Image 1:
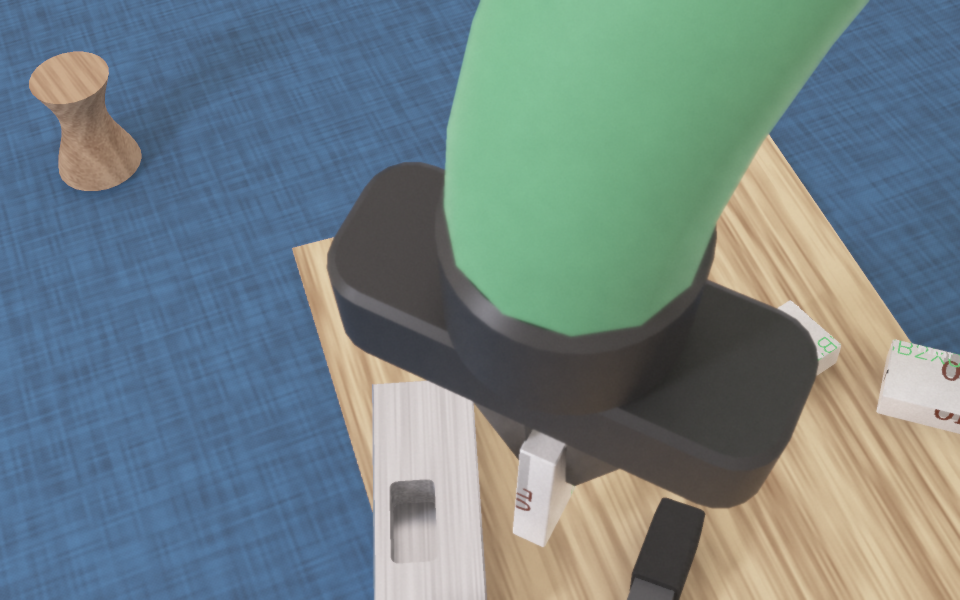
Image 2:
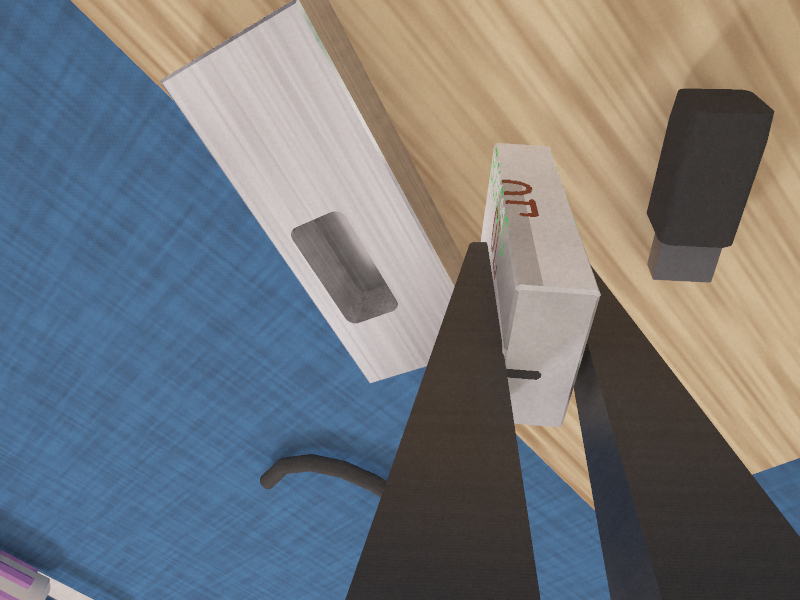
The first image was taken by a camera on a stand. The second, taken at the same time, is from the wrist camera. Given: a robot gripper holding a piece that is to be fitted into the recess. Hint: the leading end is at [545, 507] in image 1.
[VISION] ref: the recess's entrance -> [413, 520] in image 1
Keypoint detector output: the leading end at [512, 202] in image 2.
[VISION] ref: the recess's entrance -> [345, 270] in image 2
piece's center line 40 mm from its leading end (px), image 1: [553, 445]
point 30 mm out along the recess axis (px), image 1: [406, 472]
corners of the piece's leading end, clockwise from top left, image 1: [547, 470], [576, 483], [543, 546], [513, 533]
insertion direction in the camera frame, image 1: [0.04, 0.63, 0.78]
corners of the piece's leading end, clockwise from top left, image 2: [496, 144], [547, 147], [527, 255], [481, 252]
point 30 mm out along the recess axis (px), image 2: [316, 347]
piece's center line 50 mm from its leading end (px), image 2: [538, 349]
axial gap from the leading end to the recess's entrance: 1 mm
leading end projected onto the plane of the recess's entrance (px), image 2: [512, 201]
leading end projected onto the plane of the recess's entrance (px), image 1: [545, 508]
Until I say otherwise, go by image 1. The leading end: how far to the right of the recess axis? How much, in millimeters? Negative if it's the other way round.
44
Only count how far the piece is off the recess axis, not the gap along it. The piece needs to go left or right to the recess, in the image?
Left
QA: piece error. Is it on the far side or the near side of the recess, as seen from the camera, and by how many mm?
Far side, 1 mm
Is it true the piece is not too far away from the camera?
No
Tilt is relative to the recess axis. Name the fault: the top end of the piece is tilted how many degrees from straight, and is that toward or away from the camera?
2.0 degrees toward the camera
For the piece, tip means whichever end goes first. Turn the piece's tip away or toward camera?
toward
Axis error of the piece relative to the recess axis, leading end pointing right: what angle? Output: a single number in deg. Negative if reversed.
-3.0
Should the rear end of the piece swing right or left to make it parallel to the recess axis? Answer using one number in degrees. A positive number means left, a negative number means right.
3.0
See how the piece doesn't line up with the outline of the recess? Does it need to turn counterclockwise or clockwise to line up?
counterclockwise
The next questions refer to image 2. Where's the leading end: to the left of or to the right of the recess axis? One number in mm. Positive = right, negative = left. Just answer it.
35
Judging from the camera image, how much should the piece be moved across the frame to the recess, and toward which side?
35 mm toward the left
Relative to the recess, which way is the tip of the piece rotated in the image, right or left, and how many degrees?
Left, 3.5 degrees
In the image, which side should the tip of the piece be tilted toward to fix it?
Right
